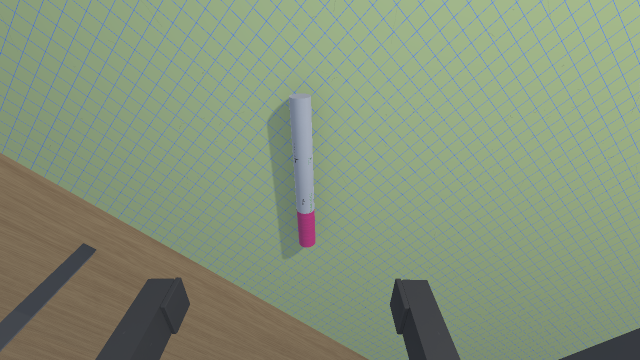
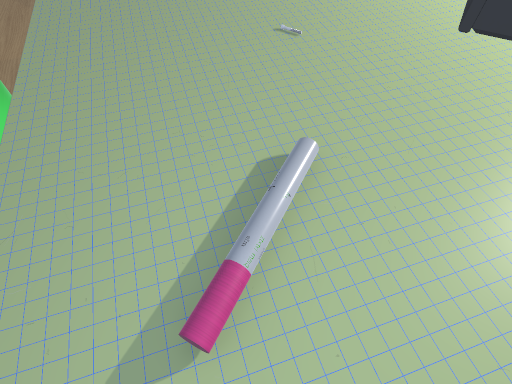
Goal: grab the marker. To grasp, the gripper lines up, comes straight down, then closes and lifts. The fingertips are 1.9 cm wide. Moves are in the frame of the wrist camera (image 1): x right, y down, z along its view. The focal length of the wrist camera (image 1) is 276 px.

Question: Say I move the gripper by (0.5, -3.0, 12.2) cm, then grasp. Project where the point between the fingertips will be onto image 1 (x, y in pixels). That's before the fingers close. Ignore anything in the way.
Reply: (310, 203)

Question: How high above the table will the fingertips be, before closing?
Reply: 0.6 cm

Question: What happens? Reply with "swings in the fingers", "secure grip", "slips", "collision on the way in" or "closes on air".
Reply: secure grip
